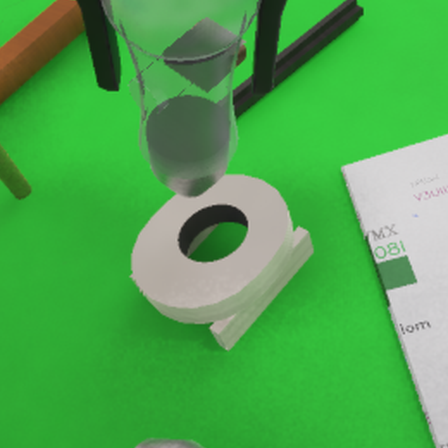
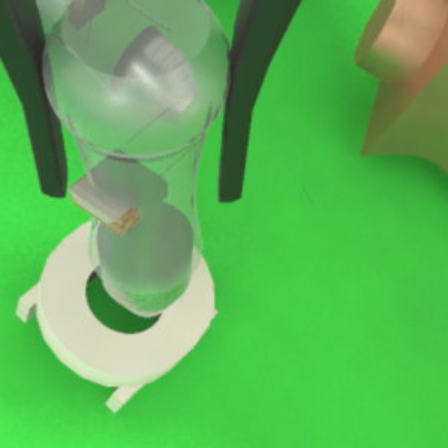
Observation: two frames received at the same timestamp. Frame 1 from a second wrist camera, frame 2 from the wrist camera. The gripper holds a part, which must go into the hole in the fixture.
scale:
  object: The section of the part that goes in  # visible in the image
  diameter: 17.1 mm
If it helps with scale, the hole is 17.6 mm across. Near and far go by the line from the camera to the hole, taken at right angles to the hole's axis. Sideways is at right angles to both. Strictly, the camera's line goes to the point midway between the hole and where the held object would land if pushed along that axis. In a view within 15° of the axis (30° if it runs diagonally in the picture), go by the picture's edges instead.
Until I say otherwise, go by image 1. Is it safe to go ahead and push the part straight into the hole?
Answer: Not yet. Tilt the part's top 13° left and 15° farther from the camera, pivoting on its tip. Shift the part 6 mm closer to the camera. Then slide it straight in.
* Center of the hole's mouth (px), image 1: [212, 232]
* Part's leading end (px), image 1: [190, 181]
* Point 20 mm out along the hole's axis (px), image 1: [184, 173]
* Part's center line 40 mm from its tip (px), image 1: [183, 40]
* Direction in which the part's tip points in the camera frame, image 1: [0.00, 0.40, 0.92]
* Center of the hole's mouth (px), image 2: [125, 296]
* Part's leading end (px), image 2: [147, 297]
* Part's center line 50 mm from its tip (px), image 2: [137, 75]
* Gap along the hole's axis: 12 mm
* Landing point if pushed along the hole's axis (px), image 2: [132, 321]
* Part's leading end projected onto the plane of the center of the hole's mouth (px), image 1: [206, 215]
